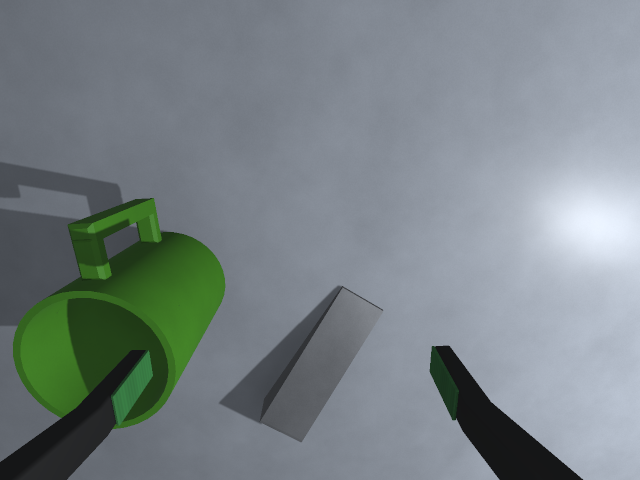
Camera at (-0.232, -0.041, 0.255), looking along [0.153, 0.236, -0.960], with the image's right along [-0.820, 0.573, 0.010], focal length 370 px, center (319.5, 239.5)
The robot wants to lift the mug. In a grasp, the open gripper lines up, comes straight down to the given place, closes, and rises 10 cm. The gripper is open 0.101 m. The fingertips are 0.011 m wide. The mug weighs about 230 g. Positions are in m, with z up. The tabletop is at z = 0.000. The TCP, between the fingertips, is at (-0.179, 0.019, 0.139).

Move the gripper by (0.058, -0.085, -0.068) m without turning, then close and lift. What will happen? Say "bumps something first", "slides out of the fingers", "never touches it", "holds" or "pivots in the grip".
holds
